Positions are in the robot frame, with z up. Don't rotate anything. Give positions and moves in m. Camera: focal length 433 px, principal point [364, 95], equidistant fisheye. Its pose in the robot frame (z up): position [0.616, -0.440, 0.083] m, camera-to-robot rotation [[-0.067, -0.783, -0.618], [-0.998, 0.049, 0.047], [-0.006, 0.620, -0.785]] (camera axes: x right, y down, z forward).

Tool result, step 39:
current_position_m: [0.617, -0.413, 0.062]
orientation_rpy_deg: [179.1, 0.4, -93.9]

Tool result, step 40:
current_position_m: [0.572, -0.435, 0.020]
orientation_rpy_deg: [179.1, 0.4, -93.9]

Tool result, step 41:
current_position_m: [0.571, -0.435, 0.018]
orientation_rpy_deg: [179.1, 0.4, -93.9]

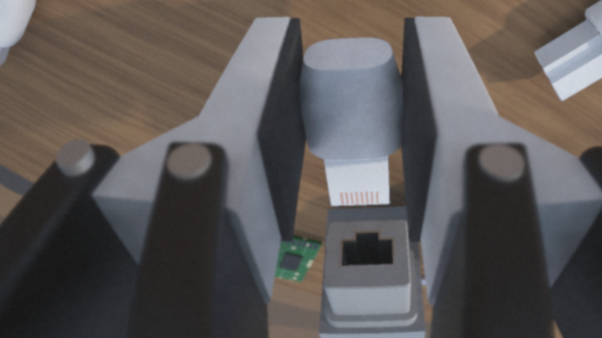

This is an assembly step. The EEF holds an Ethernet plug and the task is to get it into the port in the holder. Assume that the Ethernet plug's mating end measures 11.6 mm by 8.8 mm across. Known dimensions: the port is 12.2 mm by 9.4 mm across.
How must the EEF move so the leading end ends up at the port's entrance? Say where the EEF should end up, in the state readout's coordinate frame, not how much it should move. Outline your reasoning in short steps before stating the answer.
Now at [0.571, -0.435, 0.018]
Move by [-0.020, 0.000, 0.002]
x: 0.571 - 0.020 = 0.551
y: -0.435 + 0.000 = -0.435
z: 0.018 + 0.002 = 0.020
So: [0.551, -0.435, 0.020]
